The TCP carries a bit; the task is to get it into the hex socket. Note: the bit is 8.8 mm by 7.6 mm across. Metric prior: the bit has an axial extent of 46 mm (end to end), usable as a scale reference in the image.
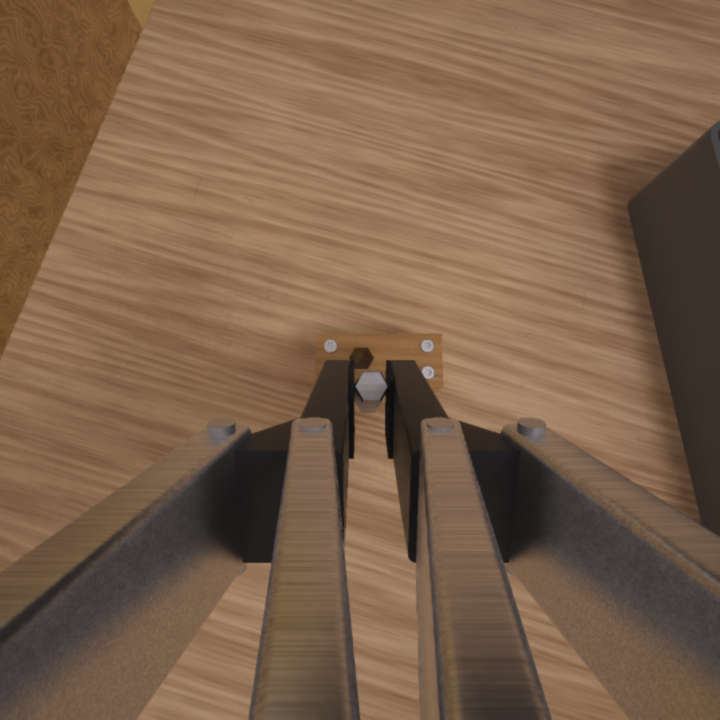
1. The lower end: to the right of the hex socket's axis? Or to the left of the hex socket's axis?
right
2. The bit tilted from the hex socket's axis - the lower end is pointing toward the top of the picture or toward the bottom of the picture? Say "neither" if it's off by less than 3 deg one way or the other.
neither
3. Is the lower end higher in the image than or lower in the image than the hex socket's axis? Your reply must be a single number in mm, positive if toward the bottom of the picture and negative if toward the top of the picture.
16.3
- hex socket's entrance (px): [361, 358]
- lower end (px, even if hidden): [367, 401]
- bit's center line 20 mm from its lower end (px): [369, 396]
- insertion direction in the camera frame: [0.00, 0.17, 0.99]
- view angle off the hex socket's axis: 10 deg
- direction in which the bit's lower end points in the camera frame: [0.00, 0.17, 0.99]
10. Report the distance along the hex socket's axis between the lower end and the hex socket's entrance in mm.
Hard to tell when looking along the axis: roughly 0 to 10 mm. A side view would settle it.
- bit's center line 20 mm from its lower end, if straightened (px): [369, 396]
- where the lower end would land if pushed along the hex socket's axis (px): [367, 403]
